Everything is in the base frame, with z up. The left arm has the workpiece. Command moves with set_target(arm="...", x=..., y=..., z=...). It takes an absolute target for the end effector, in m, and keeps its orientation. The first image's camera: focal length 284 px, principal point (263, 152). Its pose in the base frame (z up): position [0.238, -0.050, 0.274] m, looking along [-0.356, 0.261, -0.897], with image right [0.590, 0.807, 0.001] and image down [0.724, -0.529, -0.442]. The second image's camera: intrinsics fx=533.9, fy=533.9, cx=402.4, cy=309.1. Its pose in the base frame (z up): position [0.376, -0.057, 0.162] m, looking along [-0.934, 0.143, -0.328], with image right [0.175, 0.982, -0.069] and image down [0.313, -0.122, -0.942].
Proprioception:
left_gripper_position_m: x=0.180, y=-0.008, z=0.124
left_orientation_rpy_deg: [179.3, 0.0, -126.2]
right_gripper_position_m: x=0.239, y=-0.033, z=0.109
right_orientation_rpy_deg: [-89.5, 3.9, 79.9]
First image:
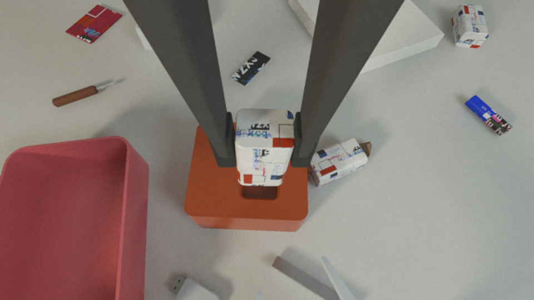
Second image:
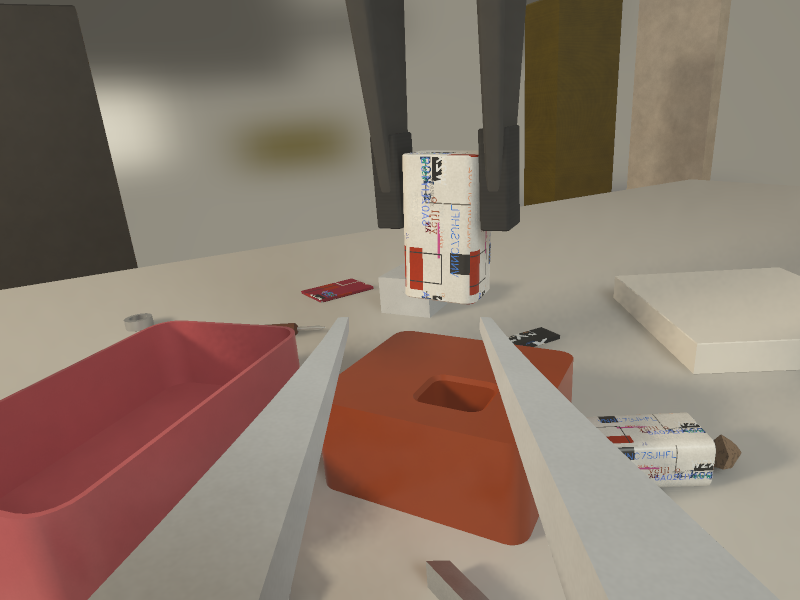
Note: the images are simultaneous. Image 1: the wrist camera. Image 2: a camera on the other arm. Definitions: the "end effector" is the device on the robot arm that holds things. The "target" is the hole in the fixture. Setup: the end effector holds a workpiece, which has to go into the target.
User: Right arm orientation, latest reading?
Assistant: [-89.5, 3.9, 79.9]
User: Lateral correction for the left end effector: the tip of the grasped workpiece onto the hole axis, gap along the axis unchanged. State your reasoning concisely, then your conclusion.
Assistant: Now at x=0.180, y=-0.008, z=0.124
Move by x=-0.007, y=0.004, z=0.000
x: 0.180 - 0.007 = 0.173
y: -0.008 + 0.004 = -0.004
z: 0.124 + 0.000 = 0.124
Final answer: set_target(arm="left", x=0.173, y=-0.004, z=0.124)
